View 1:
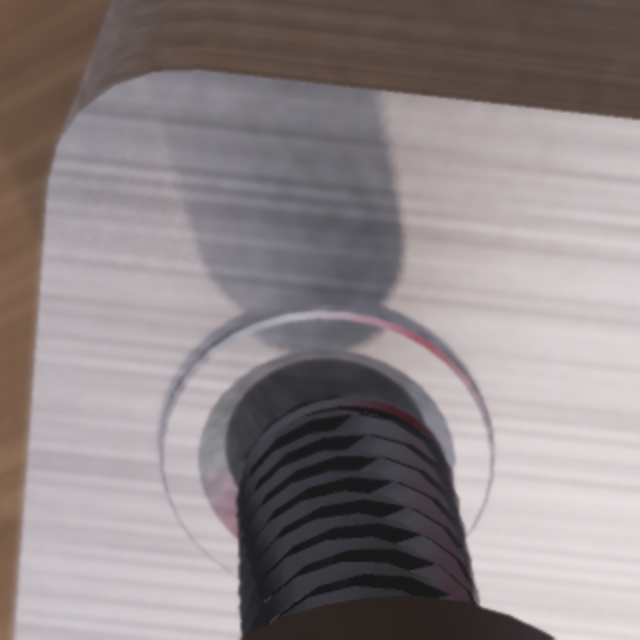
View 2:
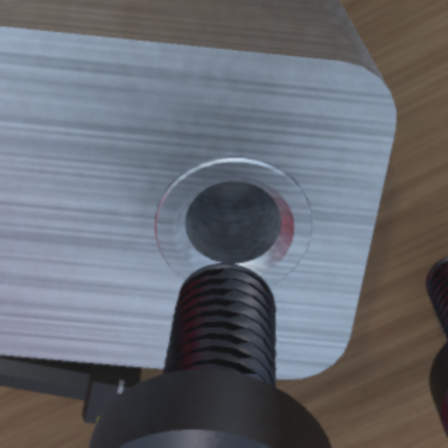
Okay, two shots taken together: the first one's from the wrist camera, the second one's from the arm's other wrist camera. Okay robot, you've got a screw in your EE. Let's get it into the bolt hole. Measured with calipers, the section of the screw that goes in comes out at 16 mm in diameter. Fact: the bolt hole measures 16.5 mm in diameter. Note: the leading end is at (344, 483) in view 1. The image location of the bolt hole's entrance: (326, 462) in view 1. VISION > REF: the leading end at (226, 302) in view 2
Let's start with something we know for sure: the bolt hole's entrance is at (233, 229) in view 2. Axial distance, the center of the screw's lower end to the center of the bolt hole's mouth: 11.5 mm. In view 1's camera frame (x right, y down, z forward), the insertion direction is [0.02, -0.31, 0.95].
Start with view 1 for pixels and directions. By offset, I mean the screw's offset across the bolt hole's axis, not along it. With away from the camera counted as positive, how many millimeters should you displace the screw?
6.1 mm

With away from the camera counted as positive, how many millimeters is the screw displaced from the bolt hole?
-6.1 mm
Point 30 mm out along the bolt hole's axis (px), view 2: (243, 350)
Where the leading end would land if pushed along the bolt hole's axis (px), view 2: (223, 260)
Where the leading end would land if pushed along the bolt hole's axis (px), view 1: (347, 396)
